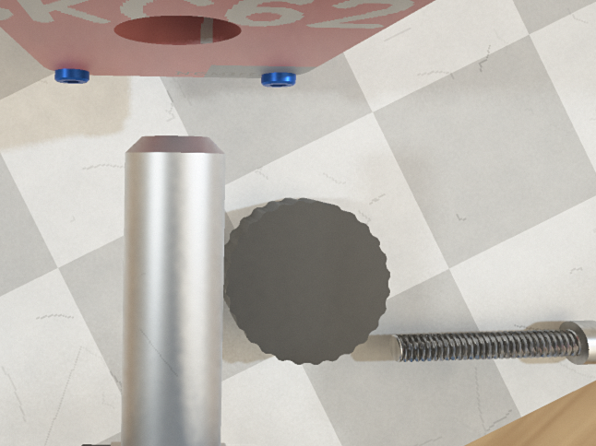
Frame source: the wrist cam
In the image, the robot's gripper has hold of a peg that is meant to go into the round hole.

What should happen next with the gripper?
It's lined up and straight, so slide it straight in.
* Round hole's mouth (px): [177, 31]
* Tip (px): [175, 137]
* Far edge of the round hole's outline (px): [177, 44]
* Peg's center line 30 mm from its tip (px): [171, 380]
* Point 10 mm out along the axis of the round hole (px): [175, 114]
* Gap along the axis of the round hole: 12.7 mm
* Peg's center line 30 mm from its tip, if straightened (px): [171, 380]
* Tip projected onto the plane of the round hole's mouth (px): [177, 33]
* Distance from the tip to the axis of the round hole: 1.0 mm
